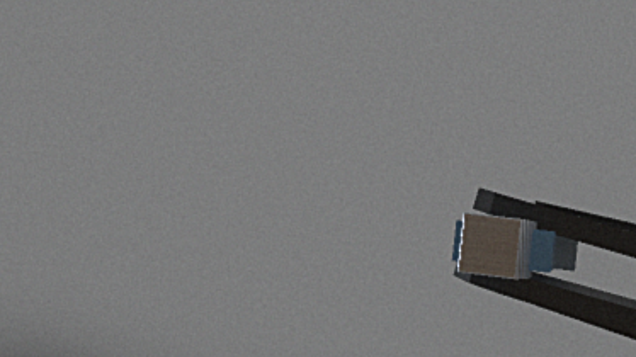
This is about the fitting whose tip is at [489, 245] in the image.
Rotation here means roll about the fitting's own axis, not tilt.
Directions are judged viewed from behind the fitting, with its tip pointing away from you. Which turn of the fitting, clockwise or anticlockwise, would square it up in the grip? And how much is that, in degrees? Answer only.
Anticlockwise, 10°
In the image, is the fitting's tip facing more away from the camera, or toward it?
Toward
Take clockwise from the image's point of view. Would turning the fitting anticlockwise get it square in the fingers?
No
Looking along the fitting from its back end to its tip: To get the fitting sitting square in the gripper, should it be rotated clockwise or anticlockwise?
Anticlockwise
